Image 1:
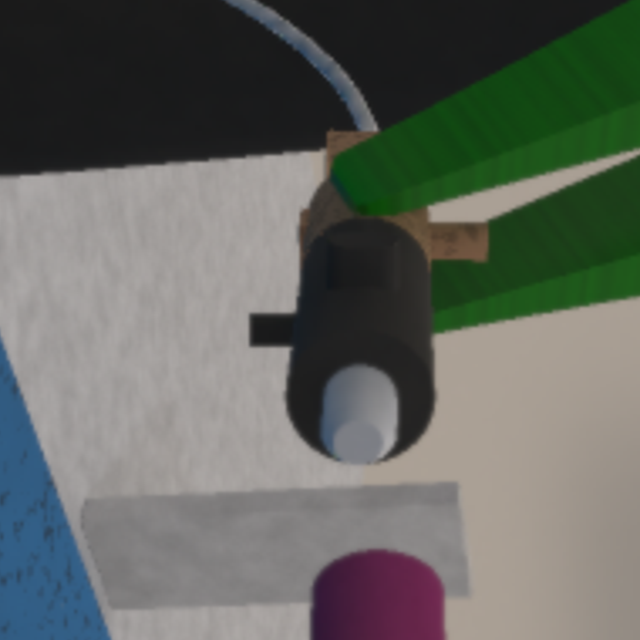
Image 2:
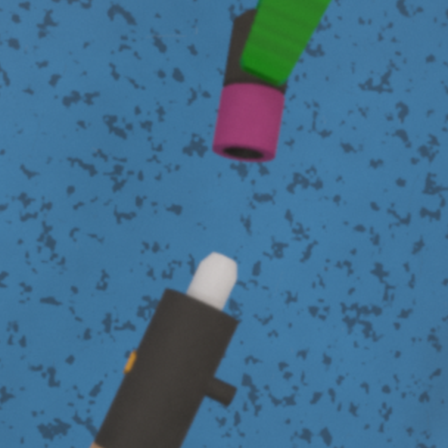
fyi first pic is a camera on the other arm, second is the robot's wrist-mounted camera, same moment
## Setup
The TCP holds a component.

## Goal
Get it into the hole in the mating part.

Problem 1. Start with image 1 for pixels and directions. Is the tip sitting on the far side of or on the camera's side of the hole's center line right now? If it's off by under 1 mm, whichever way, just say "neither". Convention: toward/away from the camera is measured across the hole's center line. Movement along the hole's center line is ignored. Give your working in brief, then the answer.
Image 1: tip at (358, 443), hole at (377, 594)
Image 2: tip at (224, 258), hole at (243, 153)
Let g be the gap along the axis, d the offset away from image 1's camera, and s the offset to the right in image 1
s ≈ -1.9 mm
In image 1 it looks 14.0 mm out along the axis: 0.75 g - 0.67 d - 0.01 s = 14.0
In image 2 it looks -0.3 mm across the axis (right is positive): -0.99 d + 0.12 s = -0.3
Solving: g = 18.7 mm, d = 0.1 mm
Final answer: neither
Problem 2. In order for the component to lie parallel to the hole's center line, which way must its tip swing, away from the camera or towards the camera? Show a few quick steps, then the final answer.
Tip at (358, 443)
50 mm back along its center line: (366, 245)
If it were straight, that would be at (364, 139)
The difference has a component of 96.0 px away from the camera
At about 7.1 px/mm, that's 96.0 / 7.1 = 13.5 mm
Its rear end leans asin(13.5 / 50) = 16° that way, so its tip points towards the camera
Final answer: Away
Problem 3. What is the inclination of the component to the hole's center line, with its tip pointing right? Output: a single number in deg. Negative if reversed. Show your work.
Tip at (358, 443)
50 mm back along its center line: (366, 245)
If it were straight, that would be at (364, 139)
The difference has a component of 3.8 px right
At about 8.67 px/mm, that's 3.8 / 8.67 = 0.4 mm
Its rear end leans asin(0.4 / 50) = 0° that way
Final answer: 0
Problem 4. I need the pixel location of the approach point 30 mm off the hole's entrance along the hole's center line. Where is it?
(379, 363)
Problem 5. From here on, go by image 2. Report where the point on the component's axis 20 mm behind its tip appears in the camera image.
(177, 359)
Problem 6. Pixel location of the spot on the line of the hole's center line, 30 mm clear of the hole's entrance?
(215, 319)
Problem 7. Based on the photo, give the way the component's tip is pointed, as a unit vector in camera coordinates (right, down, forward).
[0.43, -0.91, 0.01]
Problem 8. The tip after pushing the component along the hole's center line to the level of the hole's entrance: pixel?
(241, 155)
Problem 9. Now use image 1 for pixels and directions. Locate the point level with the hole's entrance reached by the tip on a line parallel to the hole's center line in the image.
(355, 594)
